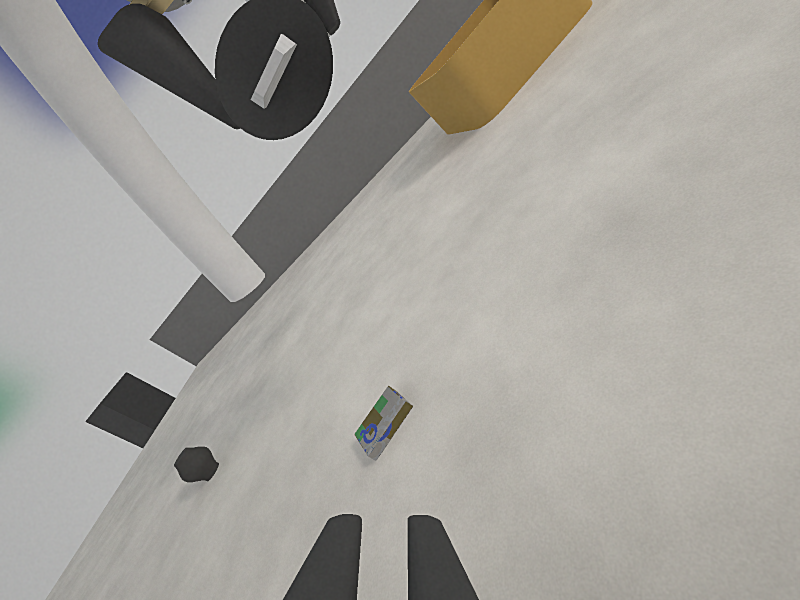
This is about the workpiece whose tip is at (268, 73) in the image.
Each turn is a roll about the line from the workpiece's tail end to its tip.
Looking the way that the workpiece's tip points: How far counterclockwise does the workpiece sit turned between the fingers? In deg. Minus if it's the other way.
-16
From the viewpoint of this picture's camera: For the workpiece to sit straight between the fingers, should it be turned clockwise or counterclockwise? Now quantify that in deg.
16° clockwise
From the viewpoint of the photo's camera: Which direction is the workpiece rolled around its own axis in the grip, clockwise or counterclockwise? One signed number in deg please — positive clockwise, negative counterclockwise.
-16
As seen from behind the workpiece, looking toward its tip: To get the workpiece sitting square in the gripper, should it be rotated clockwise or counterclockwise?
Counterclockwise
